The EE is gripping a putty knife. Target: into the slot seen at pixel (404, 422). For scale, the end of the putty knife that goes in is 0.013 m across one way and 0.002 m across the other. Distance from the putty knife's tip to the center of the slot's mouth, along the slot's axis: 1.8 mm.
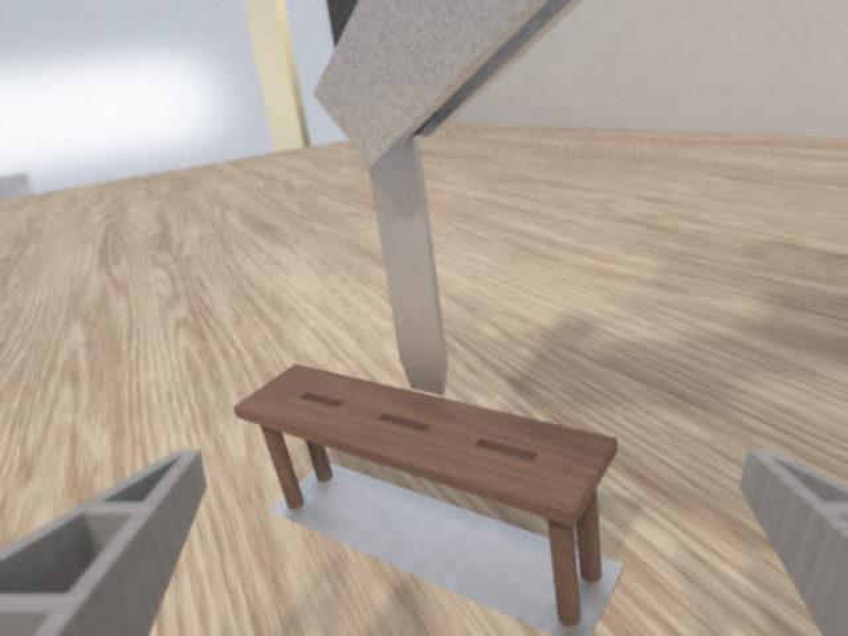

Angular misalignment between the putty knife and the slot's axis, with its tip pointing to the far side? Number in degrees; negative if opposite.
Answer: -2
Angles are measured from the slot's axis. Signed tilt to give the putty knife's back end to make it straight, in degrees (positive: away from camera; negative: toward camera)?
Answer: -2°
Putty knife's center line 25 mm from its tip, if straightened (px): [410, 299]
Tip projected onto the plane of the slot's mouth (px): [428, 397]
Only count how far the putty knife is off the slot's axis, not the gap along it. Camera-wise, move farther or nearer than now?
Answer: Nearer
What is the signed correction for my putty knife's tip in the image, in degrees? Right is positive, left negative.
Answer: 2°
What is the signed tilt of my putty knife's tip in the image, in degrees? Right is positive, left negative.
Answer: -2°
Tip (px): [427, 391]
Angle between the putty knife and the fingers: 55°
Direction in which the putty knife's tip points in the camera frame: [0.13, 0.91, 0.39]
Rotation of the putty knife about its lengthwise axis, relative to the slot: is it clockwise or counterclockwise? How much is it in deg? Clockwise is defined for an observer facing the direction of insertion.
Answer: 0°
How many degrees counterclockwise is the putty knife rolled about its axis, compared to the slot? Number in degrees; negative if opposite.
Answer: 0
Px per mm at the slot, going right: 4.3
